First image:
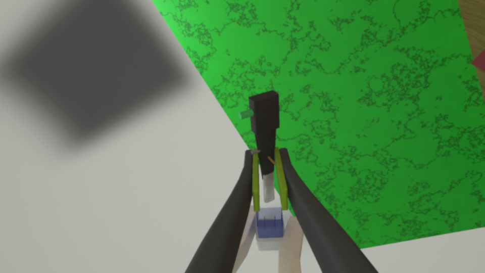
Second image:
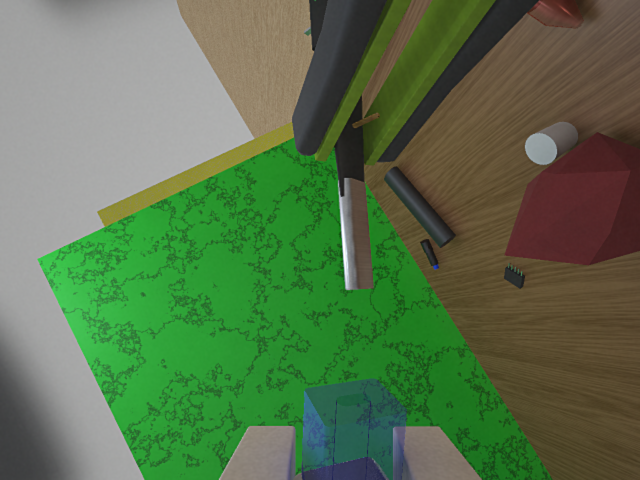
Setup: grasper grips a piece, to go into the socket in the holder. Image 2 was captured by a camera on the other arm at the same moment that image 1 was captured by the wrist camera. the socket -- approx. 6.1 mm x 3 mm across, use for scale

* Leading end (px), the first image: (269, 199)
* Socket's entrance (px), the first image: (269, 216)
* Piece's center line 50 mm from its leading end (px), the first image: (264, 110)
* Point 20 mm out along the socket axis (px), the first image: (269, 199)
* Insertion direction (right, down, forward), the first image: [0.09, 0.64, 0.77]
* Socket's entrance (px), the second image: (353, 399)
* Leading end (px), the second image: (359, 289)
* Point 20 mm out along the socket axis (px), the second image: (360, 281)
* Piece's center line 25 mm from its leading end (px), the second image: (348, 142)
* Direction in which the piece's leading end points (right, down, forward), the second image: [0.06, 0.99, -0.15]
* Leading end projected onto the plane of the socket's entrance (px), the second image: (353, 398)
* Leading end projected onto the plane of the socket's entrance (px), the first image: (269, 216)
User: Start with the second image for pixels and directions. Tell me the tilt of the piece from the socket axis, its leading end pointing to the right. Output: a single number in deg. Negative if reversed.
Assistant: 8
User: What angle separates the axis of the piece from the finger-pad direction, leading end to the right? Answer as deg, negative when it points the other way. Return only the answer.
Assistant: 0
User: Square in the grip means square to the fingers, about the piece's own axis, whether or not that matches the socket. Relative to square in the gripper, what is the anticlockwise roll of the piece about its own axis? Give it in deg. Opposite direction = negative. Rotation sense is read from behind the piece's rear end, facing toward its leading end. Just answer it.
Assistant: 27
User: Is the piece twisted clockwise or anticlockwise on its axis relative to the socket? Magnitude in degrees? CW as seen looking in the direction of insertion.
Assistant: Anticlockwise, 27°
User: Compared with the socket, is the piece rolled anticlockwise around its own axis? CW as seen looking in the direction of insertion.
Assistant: Yes
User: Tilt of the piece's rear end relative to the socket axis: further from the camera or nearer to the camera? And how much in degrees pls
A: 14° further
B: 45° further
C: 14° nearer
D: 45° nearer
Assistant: A
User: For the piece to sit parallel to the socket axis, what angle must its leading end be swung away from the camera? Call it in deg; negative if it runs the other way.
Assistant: 14
